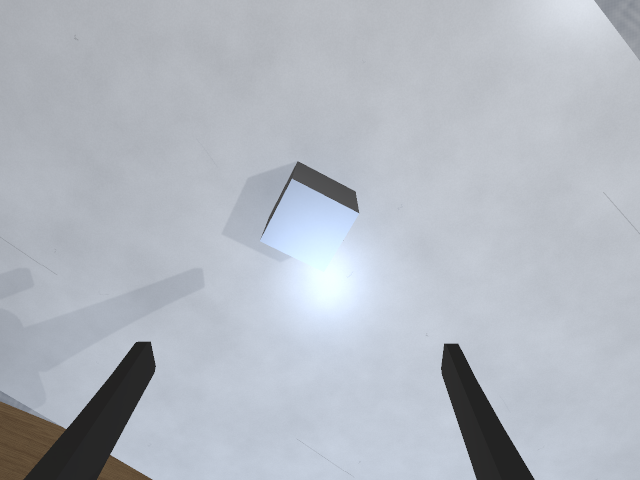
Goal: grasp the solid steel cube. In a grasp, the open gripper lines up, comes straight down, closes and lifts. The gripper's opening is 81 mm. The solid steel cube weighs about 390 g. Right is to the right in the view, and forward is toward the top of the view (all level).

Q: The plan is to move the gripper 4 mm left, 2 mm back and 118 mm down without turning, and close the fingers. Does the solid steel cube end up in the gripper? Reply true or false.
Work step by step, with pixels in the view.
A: Open fingertips: (230, 216) and (382, 215)
Their height above the table: 19 mm
Way in: clear.
The fingers overlap it by 18 mm from their tips.
Width at the pads: 46 mm
Once gripped, the pads press on it about 20° from head-on.
Weight: about 390 g
Center of mass: (310, 214), 1 mm horizontally from the middle of where it's gripped
The pads can hold that.
Answer: true

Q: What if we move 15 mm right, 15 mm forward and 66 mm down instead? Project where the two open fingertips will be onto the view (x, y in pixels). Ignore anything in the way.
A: (244, 222) and (444, 222)

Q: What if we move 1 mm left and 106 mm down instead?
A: (230, 220) and (390, 220)

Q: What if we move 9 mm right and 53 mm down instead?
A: (227, 270) and (434, 270)

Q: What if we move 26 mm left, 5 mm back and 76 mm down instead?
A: (161, 254) and (341, 254)

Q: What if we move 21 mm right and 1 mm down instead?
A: (228, 352) and (517, 354)

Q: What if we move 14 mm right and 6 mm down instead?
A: (207, 341) and (485, 343)

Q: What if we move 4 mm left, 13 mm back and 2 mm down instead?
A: (149, 384) and (420, 386)
